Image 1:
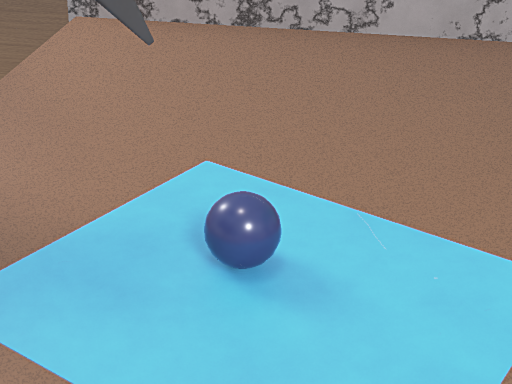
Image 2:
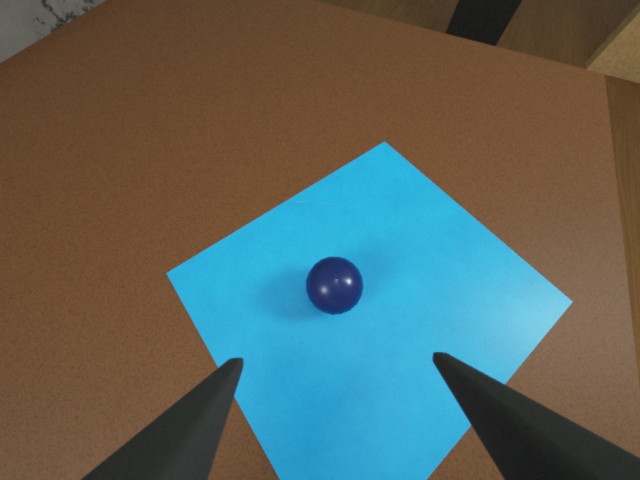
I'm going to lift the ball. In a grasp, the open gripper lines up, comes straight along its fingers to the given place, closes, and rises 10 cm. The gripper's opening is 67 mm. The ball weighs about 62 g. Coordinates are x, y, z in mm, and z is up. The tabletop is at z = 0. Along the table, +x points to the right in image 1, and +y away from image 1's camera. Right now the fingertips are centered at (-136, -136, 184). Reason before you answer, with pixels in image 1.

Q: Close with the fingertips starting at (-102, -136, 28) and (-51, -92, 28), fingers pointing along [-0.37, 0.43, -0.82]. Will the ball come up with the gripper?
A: Open fingertips: (192, 235) and (260, 209)
Their height above the table: 28 mm
Way in: clear.
The fingers overlap it by 37 mm from their tips.
Width at the pads: 53 mm
Once gripped, the pads press on it about 25° from head-on.
Weight: about 62 g
Center of mass: (242, 229)
The pads can hold that.
Answer: Yes.
